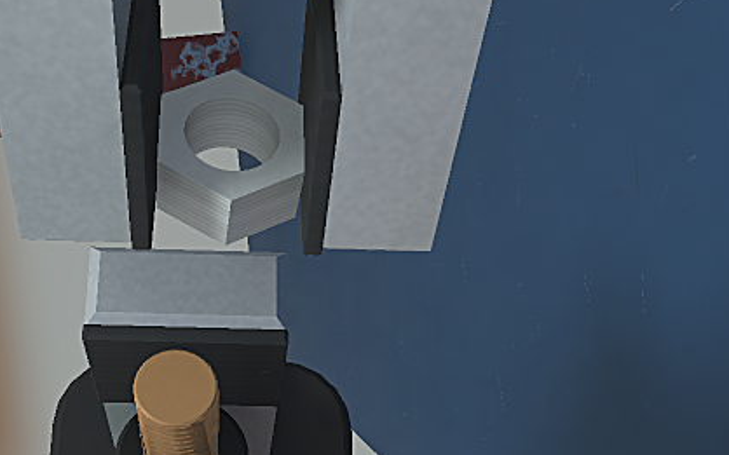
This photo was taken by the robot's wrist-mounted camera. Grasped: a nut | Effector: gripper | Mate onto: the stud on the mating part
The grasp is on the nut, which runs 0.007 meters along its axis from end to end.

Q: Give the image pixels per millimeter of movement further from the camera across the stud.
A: 10.1
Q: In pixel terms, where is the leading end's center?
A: (226, 182)
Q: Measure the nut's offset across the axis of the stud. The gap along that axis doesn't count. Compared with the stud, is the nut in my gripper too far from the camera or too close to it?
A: It's too far from the camera.
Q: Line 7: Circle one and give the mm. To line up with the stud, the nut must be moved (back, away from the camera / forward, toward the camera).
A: Forward, toward the camera, 19 mm
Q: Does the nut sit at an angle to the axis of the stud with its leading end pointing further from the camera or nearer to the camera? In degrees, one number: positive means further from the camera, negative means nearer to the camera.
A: -4
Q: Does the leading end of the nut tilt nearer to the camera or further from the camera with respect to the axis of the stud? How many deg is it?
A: 4 degrees nearer
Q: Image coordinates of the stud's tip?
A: (175, 386)
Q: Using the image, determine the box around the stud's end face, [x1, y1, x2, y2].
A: [133, 348, 217, 425]
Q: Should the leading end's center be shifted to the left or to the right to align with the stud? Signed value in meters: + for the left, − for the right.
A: 0.005
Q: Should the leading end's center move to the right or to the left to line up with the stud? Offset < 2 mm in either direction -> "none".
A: left
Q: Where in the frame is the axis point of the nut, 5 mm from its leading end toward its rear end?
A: (230, 146)
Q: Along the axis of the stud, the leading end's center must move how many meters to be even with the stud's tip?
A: 0.004 m
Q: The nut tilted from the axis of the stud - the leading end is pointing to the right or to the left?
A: left
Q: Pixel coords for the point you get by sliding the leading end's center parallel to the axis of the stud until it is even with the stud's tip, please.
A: (225, 209)
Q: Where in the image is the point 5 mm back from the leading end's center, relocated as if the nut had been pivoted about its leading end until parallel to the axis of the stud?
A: (227, 149)
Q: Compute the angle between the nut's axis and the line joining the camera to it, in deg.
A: 39
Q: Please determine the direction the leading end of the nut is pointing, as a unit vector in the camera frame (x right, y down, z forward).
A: [-0.10, 0.43, 0.90]
